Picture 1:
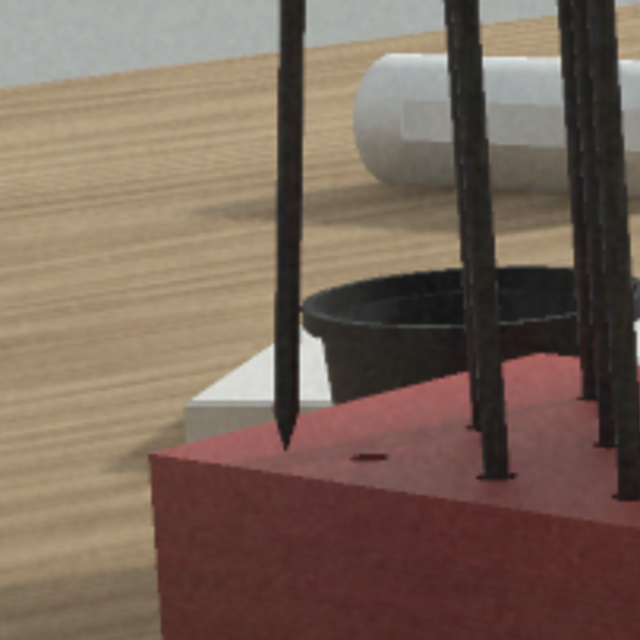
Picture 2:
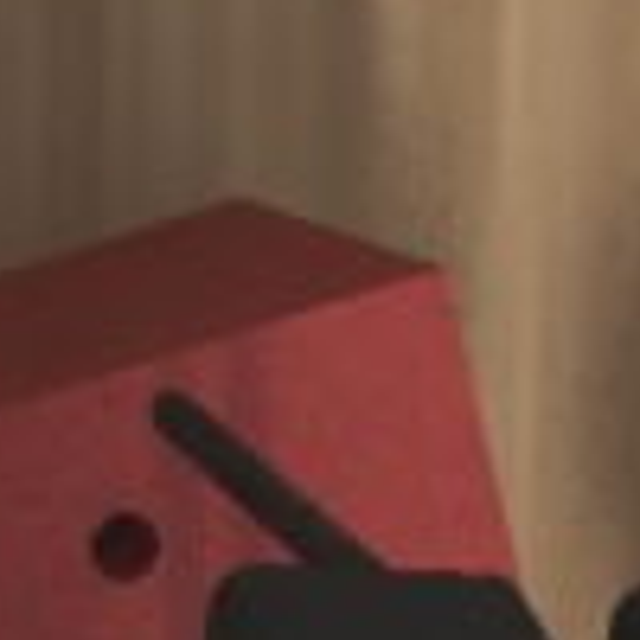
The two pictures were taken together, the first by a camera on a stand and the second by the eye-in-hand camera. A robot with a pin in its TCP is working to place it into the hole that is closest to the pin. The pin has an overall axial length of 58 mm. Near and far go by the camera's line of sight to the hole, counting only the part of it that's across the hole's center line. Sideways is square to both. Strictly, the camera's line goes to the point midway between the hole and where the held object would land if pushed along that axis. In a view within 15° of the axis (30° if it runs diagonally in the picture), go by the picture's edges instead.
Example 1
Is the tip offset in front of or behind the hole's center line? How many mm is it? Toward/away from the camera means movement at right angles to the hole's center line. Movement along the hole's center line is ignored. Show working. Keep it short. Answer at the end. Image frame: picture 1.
Picture 1: tip at (285, 449), hole at (369, 458)
Picture 2: tip at (153, 396), hole at (125, 547)
Let g be the gap along the axis, d the offset away from picture 1's camera, and s the offset to the right in picture 1
s ≈ -6.3 mm
In picture 1 it looks 1.0 mm out along the axis: 0.98 g + 0.21 d = 1.0
In picture 2 it looks -2.5 mm out along the axis: 0.43 g + 0.9 d + 0.08 s = -2.5
Solving: g = 1.7 mm, d = -3.0 mm
Final answer: In front, 3.0 mm
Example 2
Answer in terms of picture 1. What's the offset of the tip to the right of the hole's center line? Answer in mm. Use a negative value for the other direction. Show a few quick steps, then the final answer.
Tip at (285, 449), hole at (369, 458)
Gap along the axis ≈ 1.6 mm
Pushed straight in, it lands at (287, 470)
Its miss has a component of 82.5 px to the left
Scale that way ≈ 13.07 px/mm
Offset = 82.5 / 13.07 = 6.3 mm
Final answer: -6.3
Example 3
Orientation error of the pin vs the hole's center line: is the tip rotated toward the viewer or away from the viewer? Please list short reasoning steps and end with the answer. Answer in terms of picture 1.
If it were straight, the pin would be seen about 78° from end-on
It's seen about 73° from end-on
Its rear end leans 78 - 73 = 5° toward the viewer, so its tip points away from the viewer
Final answer: Away
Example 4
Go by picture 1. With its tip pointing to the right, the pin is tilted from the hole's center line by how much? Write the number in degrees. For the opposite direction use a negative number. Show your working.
Tip at (285, 449)
30 mm back along its center line: (291, 67)
If it were straight, that would be at (258, 61)
The difference has a component of 32.6 px to the right
At about 13.26 px/mm, that's 32.6 / 13.26 = 2.5 mm
Its rear end leans asin(2.5 / 30) = 5° that way, so its tip points to the left
Final answer: -5
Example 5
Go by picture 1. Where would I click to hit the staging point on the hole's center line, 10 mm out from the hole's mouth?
(360, 330)
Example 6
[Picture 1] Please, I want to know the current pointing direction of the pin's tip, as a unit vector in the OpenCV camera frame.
[0.00, 0.98, 0.18]
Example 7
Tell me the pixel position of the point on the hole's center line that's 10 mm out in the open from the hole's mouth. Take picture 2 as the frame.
(219, 609)
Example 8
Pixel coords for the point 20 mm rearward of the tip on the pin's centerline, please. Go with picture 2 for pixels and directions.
(297, 524)
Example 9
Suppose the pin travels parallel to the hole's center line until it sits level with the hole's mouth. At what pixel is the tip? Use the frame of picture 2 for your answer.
(139, 388)
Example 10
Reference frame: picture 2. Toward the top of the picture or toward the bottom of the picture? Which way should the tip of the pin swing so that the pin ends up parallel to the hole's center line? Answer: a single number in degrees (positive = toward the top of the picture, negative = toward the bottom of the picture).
-5
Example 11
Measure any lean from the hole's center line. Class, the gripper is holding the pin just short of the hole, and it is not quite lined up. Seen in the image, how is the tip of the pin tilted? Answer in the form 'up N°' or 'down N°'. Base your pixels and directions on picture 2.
up 5°
